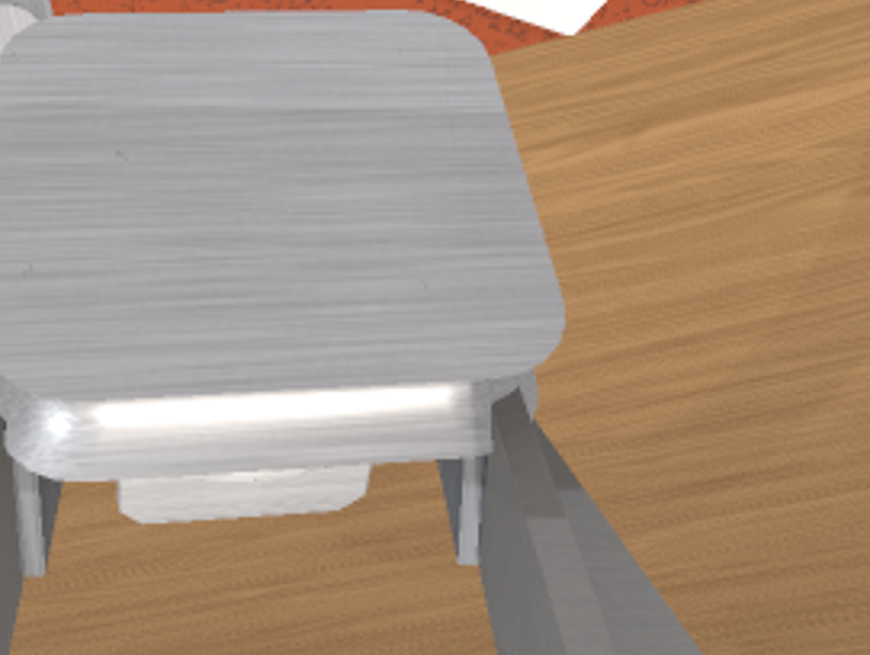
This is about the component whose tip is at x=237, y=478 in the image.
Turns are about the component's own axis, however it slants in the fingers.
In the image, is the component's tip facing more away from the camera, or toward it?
Away
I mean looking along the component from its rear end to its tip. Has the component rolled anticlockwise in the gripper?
Yes
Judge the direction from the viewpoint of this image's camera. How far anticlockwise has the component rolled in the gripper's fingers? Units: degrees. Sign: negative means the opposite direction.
+5
